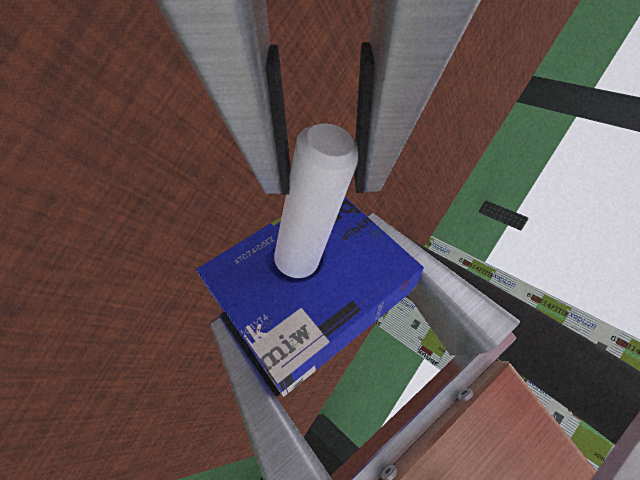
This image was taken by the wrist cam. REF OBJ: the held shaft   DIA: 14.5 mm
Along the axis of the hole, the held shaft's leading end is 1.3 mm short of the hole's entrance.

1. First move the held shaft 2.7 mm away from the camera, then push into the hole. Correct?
No. Tilt the held shaft's rear end 13° left, pivoting on its tip. Then make that move, and guide it straight in.
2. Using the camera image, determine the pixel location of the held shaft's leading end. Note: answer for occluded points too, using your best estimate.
(295, 261)
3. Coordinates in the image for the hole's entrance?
(296, 256)
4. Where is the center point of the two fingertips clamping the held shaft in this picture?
(322, 182)
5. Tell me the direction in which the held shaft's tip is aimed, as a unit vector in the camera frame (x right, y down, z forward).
[-0.20, 0.57, 0.80]
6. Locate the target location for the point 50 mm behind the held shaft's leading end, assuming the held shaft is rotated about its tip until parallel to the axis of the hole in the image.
(278, 142)
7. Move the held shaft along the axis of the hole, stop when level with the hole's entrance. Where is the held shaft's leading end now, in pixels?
(296, 263)
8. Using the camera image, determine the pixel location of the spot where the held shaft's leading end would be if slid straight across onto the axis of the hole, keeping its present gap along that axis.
(295, 254)
